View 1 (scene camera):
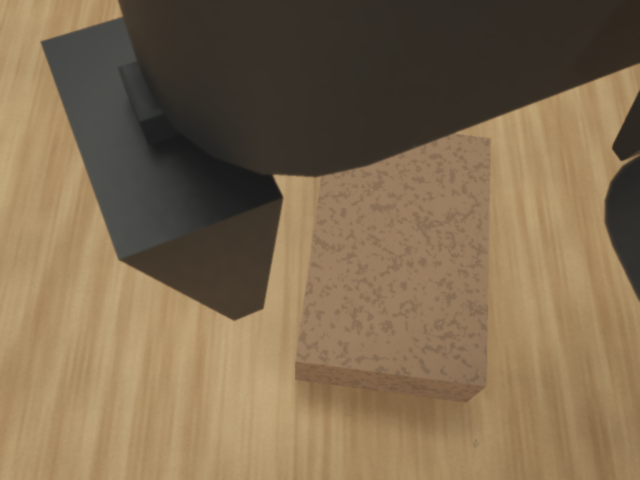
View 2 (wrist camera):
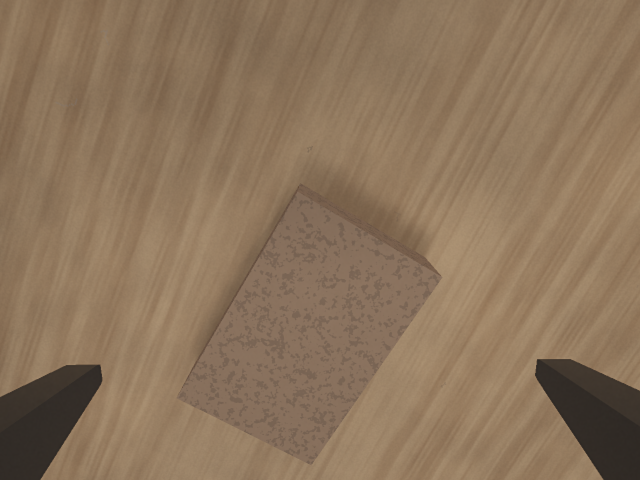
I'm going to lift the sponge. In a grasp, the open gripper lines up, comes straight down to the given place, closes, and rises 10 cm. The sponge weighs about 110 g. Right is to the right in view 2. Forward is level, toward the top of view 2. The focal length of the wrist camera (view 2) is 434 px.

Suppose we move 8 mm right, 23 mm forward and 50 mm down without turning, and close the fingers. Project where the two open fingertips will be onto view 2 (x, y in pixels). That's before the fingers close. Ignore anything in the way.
(187, 230) and (494, 227)

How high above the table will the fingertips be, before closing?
29 mm

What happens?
The fingers miss it, and close on air.
